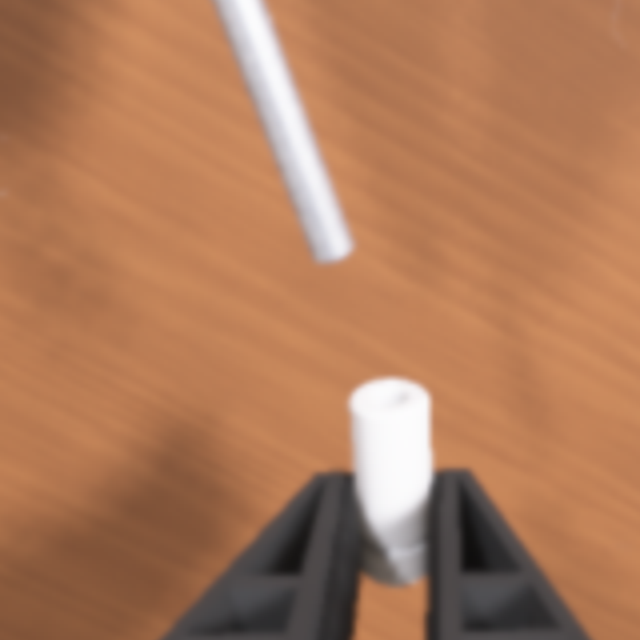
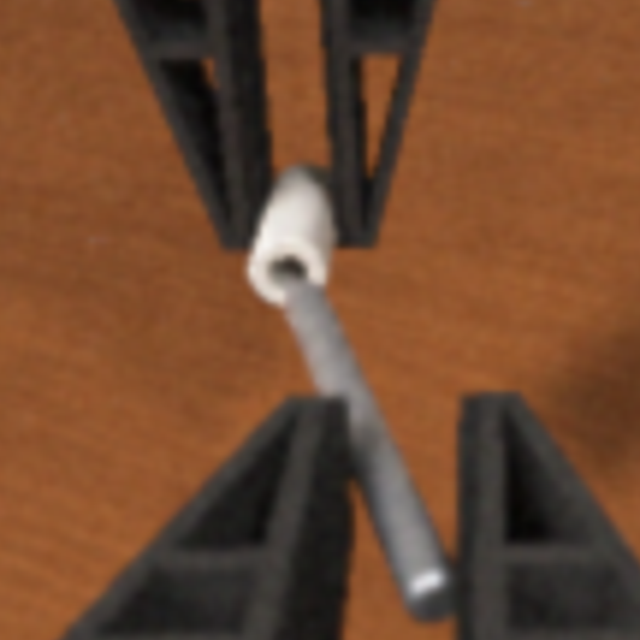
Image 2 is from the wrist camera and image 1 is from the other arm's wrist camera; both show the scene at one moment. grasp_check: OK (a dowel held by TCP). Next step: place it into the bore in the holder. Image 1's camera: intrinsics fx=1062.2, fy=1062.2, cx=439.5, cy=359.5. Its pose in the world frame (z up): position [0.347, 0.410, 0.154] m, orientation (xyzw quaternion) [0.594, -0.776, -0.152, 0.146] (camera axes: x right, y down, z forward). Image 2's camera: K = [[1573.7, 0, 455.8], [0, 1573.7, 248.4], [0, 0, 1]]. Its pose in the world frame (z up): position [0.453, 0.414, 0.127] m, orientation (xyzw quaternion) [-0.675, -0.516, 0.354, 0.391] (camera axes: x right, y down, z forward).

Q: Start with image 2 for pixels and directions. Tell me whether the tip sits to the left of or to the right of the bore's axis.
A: Right

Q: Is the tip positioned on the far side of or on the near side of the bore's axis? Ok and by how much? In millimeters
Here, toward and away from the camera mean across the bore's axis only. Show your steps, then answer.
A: Image 2: tip at (303, 297), bore at (288, 274)
Image 1: tip at (335, 255), bore at (388, 396)
Let g be the gap along the axis, d the offset away from image 2's camera, and s the offset to the right in image 2
s ≈ 2.1 mm
In image 2 it looks 1.8 mm out along the axis: 0.45 g + 0.89 d - 0.01 s = 1.8
In image 1 it looks 13.9 mm out along the axis: 0.88 g + 0.44 d + 0.16 s = 13.9
Solving: g = 19.3 mm, d = -7.7 mm
=> Near side, 7.7 mm

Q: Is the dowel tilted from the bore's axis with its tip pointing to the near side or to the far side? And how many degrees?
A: Far side, 6°
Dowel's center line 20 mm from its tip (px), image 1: (258, 55)
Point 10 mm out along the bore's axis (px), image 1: (384, 313)
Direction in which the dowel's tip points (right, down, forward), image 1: [0.30, 0.85, 0.44]
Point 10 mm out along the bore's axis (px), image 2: (277, 316)
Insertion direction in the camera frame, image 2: [0.01, -0.42, 0.91]
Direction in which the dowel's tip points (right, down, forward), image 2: [-0.26, -0.38, 0.89]
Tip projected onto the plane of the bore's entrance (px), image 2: (321, 219)
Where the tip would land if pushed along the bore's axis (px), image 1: (346, 426)

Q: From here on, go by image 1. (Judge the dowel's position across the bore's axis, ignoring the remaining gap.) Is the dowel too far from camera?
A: No

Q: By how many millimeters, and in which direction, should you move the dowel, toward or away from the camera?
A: 6.2 mm away from the camera

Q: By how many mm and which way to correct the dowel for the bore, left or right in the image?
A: 4.7 mm right

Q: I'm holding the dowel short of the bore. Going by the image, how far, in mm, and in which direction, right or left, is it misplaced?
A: 4.7 mm, left
